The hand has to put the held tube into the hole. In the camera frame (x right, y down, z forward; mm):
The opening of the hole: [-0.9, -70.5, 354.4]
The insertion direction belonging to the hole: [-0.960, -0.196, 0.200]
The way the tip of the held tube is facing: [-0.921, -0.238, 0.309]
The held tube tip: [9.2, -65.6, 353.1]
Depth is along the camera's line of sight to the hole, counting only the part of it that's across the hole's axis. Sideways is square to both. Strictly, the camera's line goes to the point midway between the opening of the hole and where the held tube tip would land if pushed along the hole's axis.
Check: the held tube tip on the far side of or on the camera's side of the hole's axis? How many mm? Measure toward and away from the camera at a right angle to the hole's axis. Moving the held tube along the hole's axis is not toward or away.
far side, 0.4 mm

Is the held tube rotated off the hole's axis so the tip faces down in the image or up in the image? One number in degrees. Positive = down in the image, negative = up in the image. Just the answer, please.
-2

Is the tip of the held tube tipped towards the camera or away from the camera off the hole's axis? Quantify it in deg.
away, 7 degrees

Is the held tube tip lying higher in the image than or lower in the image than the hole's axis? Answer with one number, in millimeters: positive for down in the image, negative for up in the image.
3.0
